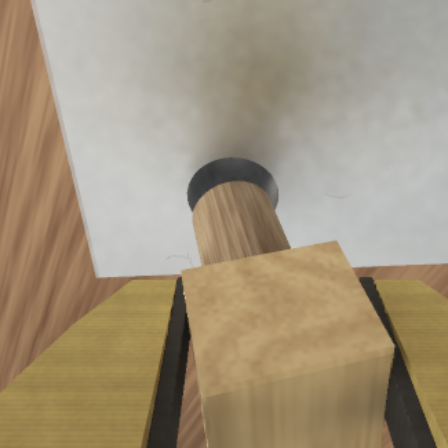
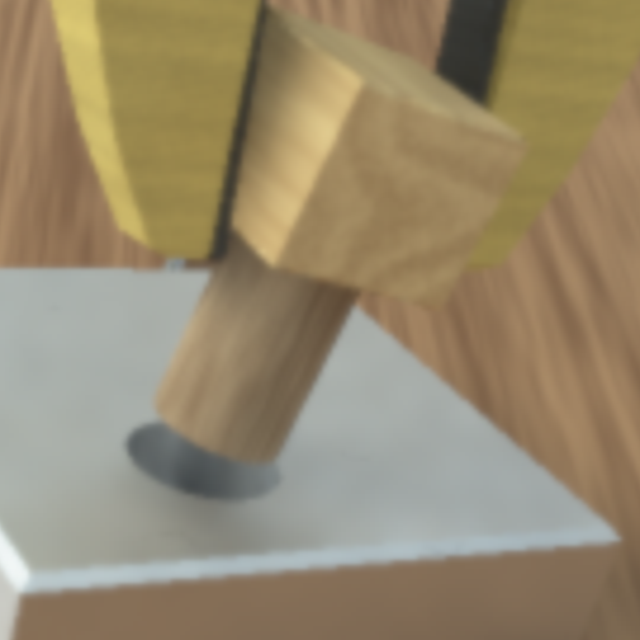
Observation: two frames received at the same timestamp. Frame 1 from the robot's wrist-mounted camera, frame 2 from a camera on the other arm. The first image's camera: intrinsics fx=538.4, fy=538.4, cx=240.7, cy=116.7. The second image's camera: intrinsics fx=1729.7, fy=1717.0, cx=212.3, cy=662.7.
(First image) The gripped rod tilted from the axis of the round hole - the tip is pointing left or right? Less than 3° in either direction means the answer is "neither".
left

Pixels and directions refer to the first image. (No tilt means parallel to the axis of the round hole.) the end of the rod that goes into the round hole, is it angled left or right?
left

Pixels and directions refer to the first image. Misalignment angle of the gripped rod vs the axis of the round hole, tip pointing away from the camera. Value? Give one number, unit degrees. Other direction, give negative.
-0.6

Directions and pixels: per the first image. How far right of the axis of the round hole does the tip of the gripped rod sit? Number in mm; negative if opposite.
0

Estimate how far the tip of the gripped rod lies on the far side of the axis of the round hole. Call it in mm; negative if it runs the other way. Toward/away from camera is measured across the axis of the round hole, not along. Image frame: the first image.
1
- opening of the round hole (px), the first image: (232, 196)
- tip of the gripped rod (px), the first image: (232, 214)
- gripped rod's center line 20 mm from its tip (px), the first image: (259, 299)
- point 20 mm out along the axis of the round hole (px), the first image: (231, 274)
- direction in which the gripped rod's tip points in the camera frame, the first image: [-0.21, -0.46, 0.86]
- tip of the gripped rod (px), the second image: (215, 427)
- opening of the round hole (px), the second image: (203, 459)
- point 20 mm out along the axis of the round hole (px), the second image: (247, 286)
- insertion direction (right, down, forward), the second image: [-0.22, 0.80, 0.55]
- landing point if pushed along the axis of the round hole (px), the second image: (206, 463)
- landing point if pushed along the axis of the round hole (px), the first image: (232, 199)
